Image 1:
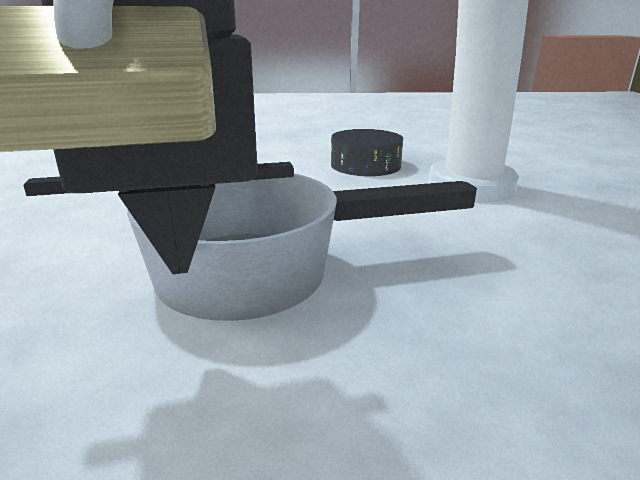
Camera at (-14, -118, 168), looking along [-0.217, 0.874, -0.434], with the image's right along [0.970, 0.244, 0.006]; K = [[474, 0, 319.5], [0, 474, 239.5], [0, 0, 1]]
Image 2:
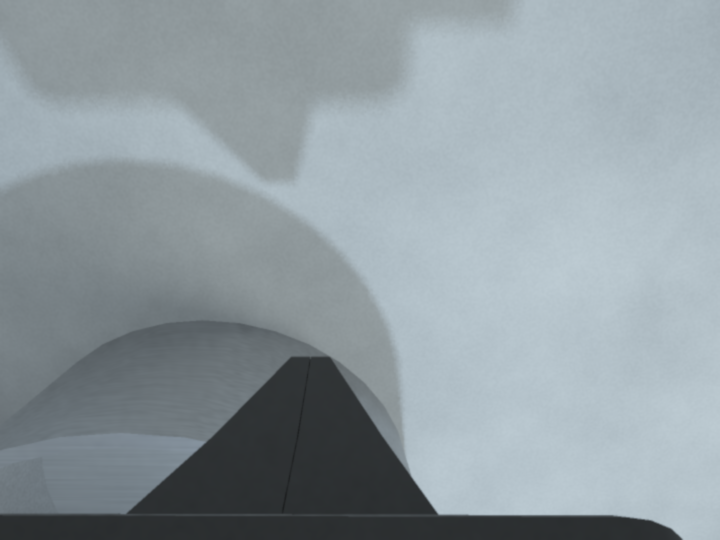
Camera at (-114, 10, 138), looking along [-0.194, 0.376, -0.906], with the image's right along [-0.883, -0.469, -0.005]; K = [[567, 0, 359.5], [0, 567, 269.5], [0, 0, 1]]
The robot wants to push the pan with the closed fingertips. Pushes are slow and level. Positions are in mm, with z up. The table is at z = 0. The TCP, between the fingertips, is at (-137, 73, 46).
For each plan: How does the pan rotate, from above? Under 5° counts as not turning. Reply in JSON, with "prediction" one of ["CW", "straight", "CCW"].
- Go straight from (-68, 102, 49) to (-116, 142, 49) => {"prediction": "straight"}
